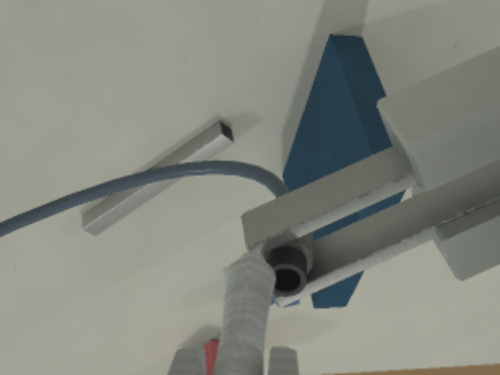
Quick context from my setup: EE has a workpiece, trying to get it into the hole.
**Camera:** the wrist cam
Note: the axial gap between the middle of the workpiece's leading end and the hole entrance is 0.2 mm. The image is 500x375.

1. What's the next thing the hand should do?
Move the workpiece 8.3 mm right and 5.0 mm to the far side. Then slide it straight in.
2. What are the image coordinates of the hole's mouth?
(285, 280)
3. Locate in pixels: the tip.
(252, 262)
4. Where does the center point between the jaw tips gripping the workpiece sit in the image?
(237, 360)
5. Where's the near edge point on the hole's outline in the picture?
(286, 268)
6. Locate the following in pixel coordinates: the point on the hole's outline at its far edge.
(284, 292)
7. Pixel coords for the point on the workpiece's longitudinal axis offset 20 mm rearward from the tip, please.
(244, 321)
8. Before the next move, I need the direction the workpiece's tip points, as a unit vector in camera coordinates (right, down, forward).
[0.00, -0.42, 0.91]
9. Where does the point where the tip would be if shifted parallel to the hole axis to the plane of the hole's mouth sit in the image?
(252, 261)
